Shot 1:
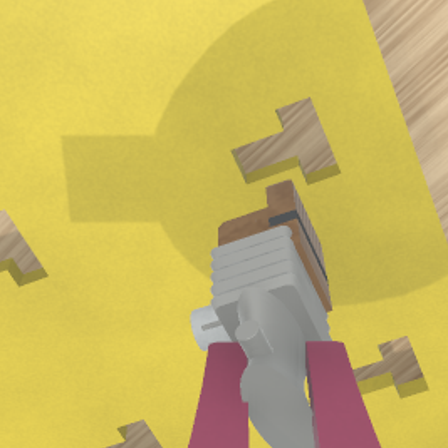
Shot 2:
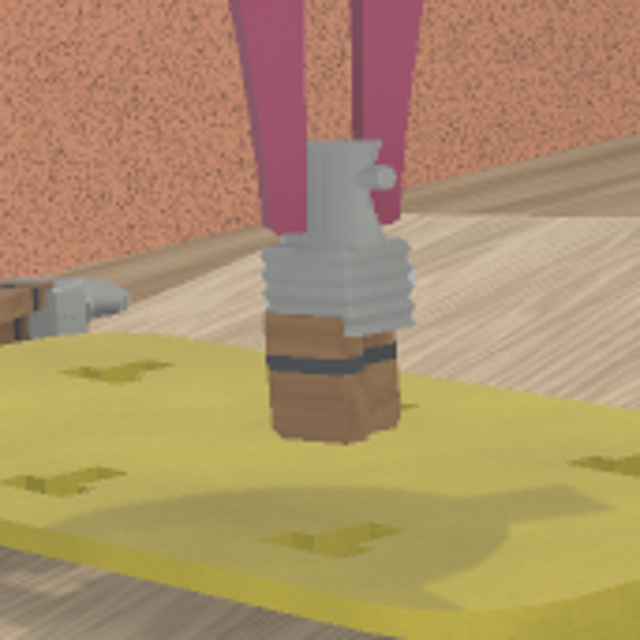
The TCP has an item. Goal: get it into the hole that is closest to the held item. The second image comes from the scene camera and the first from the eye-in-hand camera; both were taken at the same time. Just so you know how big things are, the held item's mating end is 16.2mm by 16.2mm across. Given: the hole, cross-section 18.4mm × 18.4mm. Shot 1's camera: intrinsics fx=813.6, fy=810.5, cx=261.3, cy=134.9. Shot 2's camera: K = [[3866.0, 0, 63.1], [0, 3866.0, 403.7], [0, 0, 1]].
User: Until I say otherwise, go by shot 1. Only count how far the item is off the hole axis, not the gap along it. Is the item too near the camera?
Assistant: No

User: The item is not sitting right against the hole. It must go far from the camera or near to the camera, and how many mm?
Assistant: Near to the camera, by 6.2 mm.

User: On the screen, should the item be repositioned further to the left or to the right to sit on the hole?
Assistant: It should be repositioned further to the right.

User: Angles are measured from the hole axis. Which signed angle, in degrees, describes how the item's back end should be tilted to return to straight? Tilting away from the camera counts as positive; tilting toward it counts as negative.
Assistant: -3.8°

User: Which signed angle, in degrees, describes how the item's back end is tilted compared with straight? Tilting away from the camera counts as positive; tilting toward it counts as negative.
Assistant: +3.8°

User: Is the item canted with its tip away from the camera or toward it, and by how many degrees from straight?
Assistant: Tip toward the camera, 3.8°
